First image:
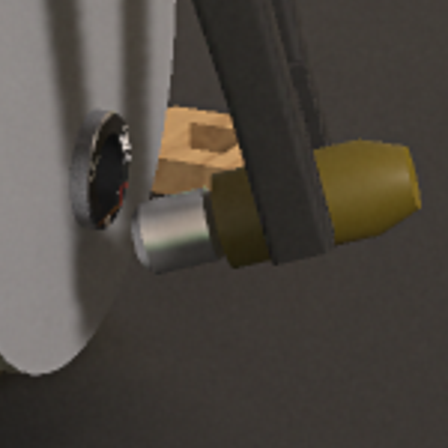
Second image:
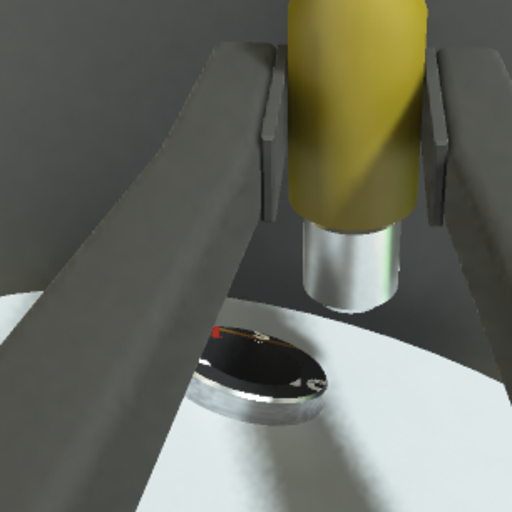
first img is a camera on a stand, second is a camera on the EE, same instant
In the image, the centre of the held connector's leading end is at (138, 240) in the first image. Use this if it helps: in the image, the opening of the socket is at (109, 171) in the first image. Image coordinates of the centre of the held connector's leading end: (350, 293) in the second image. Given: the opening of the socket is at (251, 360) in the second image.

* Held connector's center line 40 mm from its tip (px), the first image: (382, 184)
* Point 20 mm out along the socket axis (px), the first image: (227, 185)
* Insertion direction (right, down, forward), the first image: [-0.95, -0.15, 0.26]
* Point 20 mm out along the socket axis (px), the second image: (293, 202)
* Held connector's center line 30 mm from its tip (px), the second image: (355, 73)
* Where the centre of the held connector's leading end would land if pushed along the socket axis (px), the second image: (332, 356)
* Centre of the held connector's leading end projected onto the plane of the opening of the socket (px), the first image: (87, 234)
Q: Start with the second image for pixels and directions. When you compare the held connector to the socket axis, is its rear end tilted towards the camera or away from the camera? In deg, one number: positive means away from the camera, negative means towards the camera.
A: -17.1
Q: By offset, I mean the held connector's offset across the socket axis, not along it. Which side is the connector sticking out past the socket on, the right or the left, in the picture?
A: right
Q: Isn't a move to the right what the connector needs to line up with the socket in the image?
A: No
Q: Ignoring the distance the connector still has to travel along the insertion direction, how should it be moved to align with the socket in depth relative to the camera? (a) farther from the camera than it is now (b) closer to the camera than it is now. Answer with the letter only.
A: b
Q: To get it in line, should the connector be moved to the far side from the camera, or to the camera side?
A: To the camera side, 8.2 mm.
